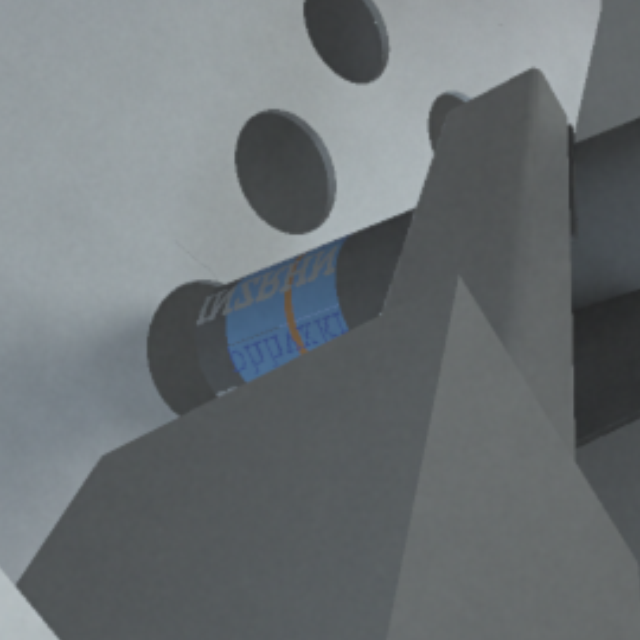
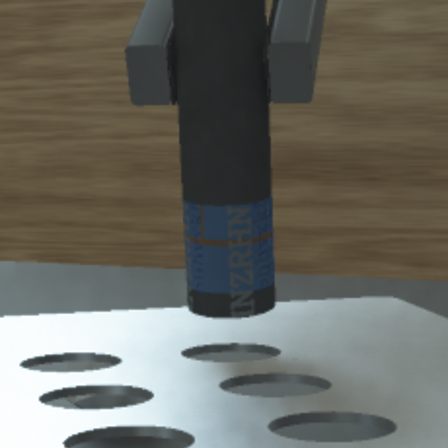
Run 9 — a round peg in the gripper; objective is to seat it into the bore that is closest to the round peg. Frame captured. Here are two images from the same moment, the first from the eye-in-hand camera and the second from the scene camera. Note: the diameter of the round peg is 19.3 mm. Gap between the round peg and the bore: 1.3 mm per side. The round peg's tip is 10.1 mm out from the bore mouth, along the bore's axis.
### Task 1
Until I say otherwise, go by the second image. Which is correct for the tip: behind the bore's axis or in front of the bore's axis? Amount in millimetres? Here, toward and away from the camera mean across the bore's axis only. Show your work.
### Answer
The second image: tip at (231, 305), bore at (230, 352)
The first image: tip at (247, 348), bore at (211, 352)
Let g be the gap along the axis, d the offset away from the second image's camera, and s the offset to the right in the second image
s ≈ 0.3 mm
In the second image it looks 10.3 mm out along the axis: 0.98 g + 0.19 d = 10.3
In the first image it looks 4.8 mm out along the axis: 0.63 g - 0.66 d - 0.42 s = 4.8
Solving: g = 10.1 mm, d = 2.2 mm
Answer: 2.2 mm behind
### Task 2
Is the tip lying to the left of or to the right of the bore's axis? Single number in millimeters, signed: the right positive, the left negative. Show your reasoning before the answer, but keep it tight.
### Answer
Tip at (231, 305), bore at (230, 352)
Gap along the axis ≈ 10.1 mm
Pushed straight in, it lands at (232, 350)
Its miss has a component of 1.6 px to the right
Scale that way ≈ 4.57 px/mm
Offset = 1.6 / 4.57 = 0.4 mm
Answer: 0.4
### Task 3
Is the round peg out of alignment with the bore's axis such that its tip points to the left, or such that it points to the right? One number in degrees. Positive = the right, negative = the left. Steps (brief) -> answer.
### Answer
Tip at (231, 305)
50 mm back along its center line: (222, 77)
If it were straight, that would be at (227, 74)
The difference has a component of 5.5 px to the left
At about 4.72 px/mm, that's 5.5 / 4.72 = 1.2 mm
Its back end leans asin(1.2 / 50) = 1° that way, so its tip points to the right
Answer: 1
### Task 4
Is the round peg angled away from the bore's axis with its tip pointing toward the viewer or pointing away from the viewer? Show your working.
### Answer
If it were straight, the round peg would be seen about 81° from end-on
It's seen about 73° from end-on
Its back end leans 81 - 73 = 8° toward the viewer, so its tip points away from the viewer
Answer: away
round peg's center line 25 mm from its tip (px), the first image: (385, 297)
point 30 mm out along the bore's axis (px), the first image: (354, 311)
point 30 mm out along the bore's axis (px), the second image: (228, 215)
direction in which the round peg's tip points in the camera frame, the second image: [0.05, 0.96, 0.27]
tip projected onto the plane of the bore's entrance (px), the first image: (201, 361)
